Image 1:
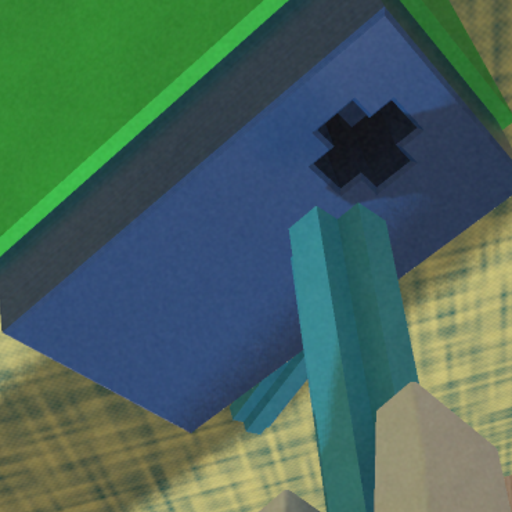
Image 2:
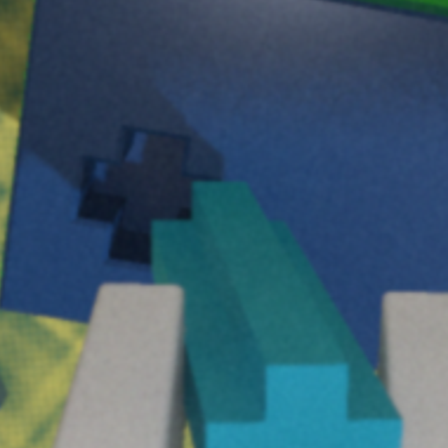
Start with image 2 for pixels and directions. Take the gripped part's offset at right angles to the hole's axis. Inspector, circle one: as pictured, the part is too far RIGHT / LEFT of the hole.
Right
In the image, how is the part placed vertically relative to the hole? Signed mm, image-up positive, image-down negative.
-2 mm
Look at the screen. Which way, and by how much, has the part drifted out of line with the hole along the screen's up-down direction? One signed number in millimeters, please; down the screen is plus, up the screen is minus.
+2 mm
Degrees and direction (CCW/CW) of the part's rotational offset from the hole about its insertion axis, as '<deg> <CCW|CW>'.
8 CCW
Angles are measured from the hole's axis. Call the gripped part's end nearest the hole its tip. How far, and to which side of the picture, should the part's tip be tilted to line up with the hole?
8° to the right
